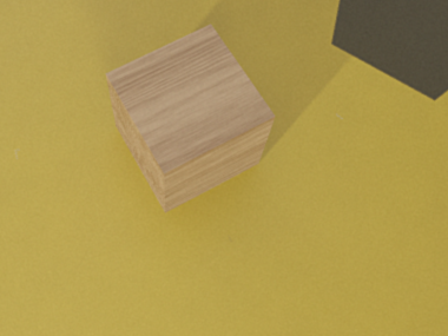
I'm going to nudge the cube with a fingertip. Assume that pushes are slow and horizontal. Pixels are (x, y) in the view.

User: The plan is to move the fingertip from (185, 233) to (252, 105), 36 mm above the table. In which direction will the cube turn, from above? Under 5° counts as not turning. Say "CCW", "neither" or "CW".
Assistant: CCW
